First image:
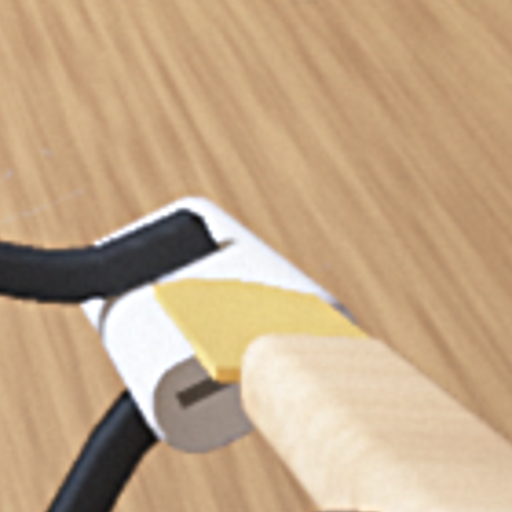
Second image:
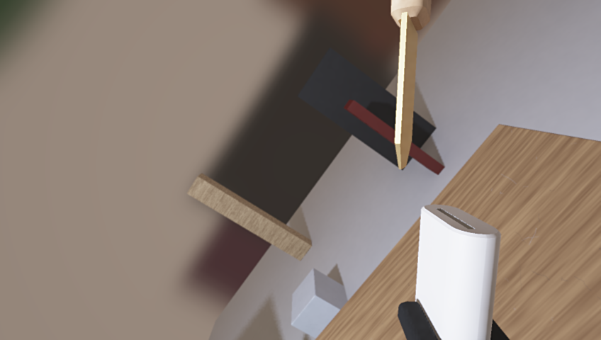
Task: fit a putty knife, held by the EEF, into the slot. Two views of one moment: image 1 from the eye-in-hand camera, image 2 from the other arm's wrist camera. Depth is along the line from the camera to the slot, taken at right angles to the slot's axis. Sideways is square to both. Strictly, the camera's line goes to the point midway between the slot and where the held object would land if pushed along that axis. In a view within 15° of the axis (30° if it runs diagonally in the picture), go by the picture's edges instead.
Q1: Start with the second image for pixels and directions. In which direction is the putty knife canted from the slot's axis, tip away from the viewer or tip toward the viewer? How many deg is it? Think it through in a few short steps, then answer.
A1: If it were straight, the putty knife would be seen about 83° from end-on
It's seen about 83° from end-on
Its rear end leans 83 - 83 = 0°
=> 0 deg
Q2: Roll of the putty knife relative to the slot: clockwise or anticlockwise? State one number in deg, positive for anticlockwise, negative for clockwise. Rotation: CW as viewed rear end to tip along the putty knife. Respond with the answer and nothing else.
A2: -28
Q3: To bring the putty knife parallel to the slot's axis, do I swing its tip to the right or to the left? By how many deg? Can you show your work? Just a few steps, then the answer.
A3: Tip at (402, 167)
30 mm back along its center line: (408, 68)
If it were straight, that would be at (408, 68)
The difference has a component of 0.0 px to the left
At about 3.56 px/mm, that's 0.0 / 3.56 = 0.0 mm
Its rear end leans asin(0.0 / 30) = 0° that way
=> 0 deg
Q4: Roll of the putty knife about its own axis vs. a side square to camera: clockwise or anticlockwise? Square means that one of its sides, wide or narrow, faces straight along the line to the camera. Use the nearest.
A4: Clockwise
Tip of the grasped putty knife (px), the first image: (218, 280)
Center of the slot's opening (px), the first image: (246, 368)
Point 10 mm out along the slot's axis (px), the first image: (266, 390)
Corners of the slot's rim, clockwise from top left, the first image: (175, 394), (310, 326), (318, 342), (182, 409)
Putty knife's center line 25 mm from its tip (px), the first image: (270, 332)
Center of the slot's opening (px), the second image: (453, 217)
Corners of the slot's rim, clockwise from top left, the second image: (435, 208), (441, 208), (476, 229), (468, 228)
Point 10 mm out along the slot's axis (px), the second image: (455, 186)
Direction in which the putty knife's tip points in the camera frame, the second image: [-0.01, 0.99, 0.13]
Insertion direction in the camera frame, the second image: [-0.01, 0.99, 0.13]
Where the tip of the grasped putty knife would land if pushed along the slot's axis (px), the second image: (399, 216)
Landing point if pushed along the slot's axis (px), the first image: (191, 254)
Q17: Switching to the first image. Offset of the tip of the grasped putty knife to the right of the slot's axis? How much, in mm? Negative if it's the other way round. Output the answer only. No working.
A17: -7.1
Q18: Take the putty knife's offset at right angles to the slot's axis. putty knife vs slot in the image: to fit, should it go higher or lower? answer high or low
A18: low
